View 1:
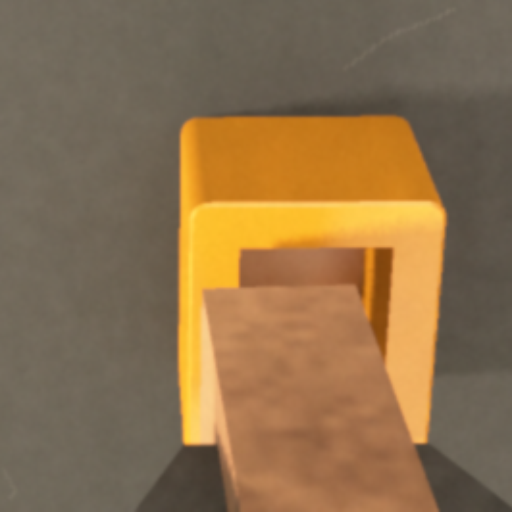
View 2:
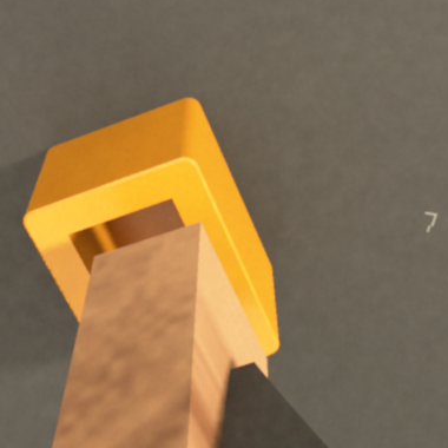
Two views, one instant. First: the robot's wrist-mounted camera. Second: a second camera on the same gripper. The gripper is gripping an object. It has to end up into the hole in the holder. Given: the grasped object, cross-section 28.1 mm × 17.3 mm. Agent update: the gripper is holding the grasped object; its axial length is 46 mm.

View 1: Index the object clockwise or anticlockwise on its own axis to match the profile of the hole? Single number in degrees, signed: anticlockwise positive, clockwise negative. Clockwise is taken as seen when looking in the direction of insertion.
0
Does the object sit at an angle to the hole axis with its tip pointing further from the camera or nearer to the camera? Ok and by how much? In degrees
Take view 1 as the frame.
further, 2 degrees
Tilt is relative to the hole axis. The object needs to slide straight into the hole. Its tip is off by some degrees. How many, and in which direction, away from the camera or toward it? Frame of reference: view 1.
2 degrees, away from the camera.
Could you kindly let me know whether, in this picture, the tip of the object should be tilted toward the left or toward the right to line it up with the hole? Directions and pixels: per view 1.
The tip should be tilted toward the right.
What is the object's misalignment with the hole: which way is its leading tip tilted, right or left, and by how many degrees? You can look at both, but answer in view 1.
Left, 2 degrees
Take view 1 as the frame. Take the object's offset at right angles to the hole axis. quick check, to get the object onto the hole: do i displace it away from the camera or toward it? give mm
away from the camera, 1 mm
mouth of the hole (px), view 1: x=311, y=351
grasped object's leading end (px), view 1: x=274, y=391
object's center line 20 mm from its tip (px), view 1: x=300, y=497
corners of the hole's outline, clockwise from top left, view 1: x=239, y=248, x=394, y=247, x=379, y=449, x=234, y=450
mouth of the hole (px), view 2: x=155, y=287
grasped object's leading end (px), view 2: x=183, y=307
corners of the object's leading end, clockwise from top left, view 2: x=94, y=254, x=200, y=220, x=266, y=356, x=167, y=385
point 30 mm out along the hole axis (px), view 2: x=143, y=411
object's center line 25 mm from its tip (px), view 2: x=174, y=424
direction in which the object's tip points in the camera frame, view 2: [0.02, -0.50, 0.87]
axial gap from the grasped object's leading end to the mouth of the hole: 8 mm
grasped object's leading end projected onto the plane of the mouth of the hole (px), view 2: x=185, y=277
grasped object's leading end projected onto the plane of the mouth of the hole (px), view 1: x=268, y=351
